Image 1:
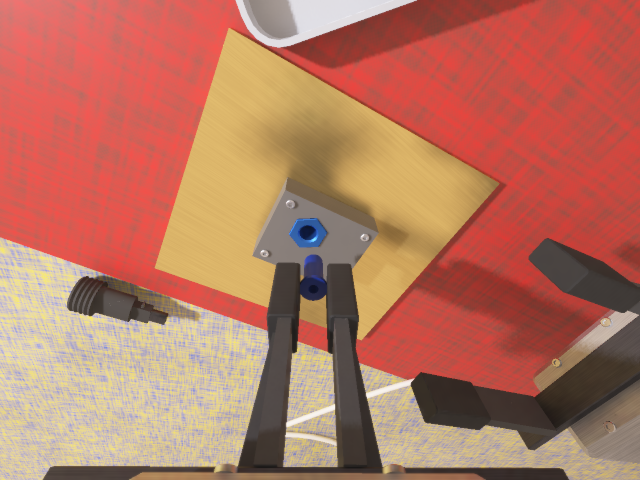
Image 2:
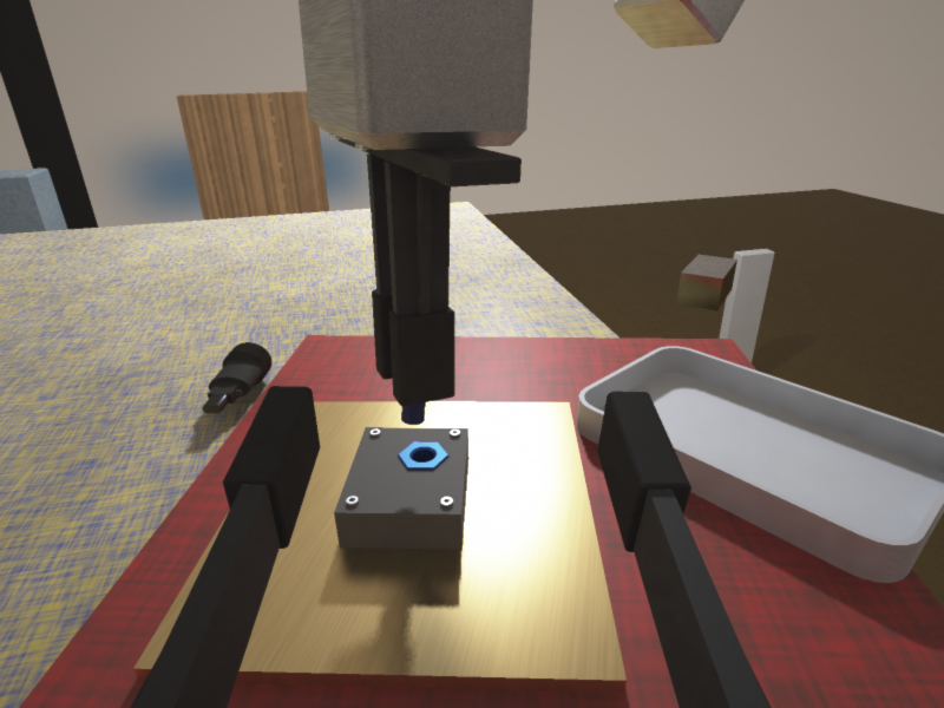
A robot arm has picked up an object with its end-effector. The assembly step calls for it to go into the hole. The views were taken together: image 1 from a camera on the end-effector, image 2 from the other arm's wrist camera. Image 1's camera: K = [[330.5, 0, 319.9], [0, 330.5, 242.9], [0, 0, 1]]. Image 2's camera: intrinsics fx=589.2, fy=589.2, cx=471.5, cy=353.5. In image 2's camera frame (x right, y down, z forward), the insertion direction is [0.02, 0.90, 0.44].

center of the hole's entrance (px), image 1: (308, 233)
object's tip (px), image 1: (313, 262)
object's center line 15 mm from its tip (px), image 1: (313, 278)
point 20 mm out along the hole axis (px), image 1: (307, 256)
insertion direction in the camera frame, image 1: [-0.01, -0.56, 0.83]
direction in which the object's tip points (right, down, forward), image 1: [-0.02, -0.45, 0.89]
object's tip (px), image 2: (412, 419)
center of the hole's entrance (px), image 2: (423, 454)
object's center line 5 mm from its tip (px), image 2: (413, 407)
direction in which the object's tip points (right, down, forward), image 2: [-0.10, 0.92, 0.39]
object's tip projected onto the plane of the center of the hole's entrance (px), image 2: (416, 461)
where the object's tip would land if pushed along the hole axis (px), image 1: (313, 240)
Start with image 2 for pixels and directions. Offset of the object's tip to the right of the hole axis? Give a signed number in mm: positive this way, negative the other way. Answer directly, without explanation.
-3
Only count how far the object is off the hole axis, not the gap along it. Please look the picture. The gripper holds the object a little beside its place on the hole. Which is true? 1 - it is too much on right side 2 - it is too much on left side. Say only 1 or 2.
2
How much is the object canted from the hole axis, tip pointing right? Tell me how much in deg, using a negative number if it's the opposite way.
-7.1
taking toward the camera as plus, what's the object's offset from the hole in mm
+4 mm
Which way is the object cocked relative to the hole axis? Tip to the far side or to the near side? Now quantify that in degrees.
2.2 deg to the near side
